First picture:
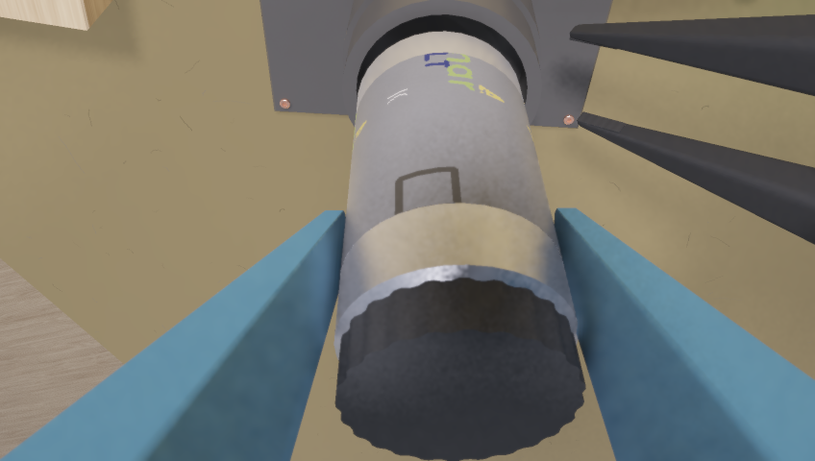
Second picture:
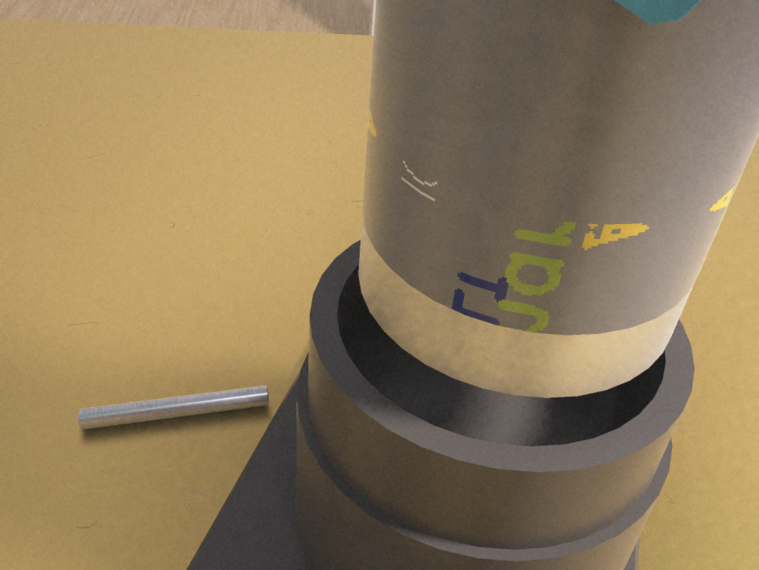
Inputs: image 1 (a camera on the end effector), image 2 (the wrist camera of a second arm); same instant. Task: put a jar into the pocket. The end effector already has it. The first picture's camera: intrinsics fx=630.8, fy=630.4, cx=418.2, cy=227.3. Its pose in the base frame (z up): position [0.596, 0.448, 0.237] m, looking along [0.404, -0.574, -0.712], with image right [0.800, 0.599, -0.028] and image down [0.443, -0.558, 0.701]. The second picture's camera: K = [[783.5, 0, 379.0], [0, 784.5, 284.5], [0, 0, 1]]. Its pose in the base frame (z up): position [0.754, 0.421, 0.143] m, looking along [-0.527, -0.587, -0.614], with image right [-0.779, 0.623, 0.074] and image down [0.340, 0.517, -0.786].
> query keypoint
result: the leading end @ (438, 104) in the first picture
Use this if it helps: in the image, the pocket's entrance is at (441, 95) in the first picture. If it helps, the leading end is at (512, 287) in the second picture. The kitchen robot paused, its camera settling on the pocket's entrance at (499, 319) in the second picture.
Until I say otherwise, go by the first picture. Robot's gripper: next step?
Tilt the jar's tail end 2.5° left, pivoting on its leading end. Then push it straight in.
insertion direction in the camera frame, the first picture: [0.03, -0.70, 0.71]
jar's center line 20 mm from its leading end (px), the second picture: (535, 188)
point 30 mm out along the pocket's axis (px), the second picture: (532, 168)
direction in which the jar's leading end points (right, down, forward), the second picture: [-0.07, 0.76, 0.65]
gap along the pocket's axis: 6.8 mm
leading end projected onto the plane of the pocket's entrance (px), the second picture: (505, 317)
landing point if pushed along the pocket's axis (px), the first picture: (439, 92)
